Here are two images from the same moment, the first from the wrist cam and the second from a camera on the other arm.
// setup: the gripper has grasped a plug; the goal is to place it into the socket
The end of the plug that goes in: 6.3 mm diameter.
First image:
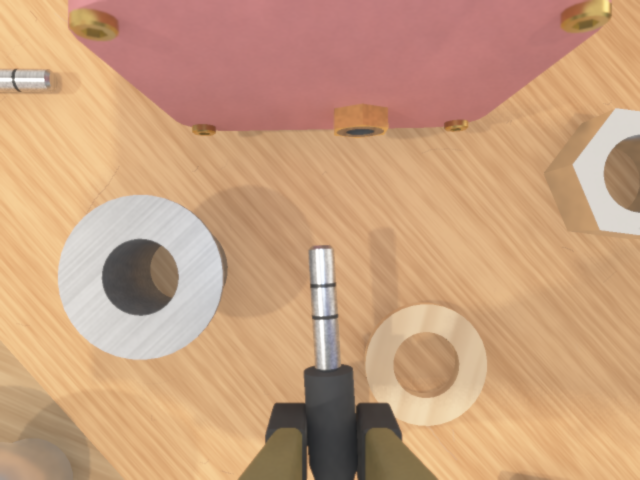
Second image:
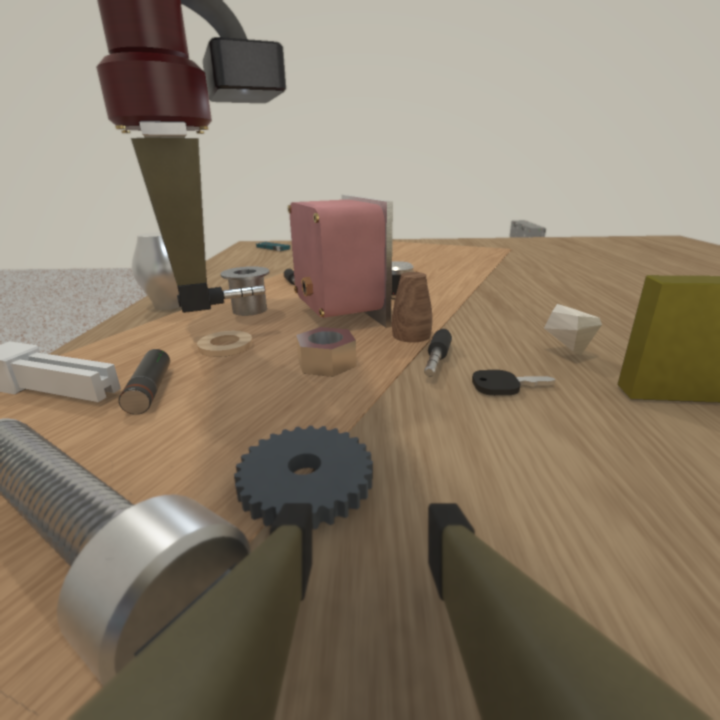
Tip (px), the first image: (320, 245)
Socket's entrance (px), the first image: (360, 131)
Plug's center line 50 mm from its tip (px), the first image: (333, 453)
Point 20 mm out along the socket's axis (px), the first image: (361, 215)
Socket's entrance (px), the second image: (304, 287)
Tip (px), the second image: (264, 289)
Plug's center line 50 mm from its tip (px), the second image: (192, 299)
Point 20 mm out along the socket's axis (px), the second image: (277, 290)
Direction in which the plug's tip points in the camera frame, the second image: [0.90, -0.19, 0.38]
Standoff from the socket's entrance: 26.8 mm
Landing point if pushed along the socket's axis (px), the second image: (300, 285)
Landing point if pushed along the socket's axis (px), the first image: (318, 133)

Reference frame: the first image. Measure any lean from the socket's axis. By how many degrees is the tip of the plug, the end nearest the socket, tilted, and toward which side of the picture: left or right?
2° to the left
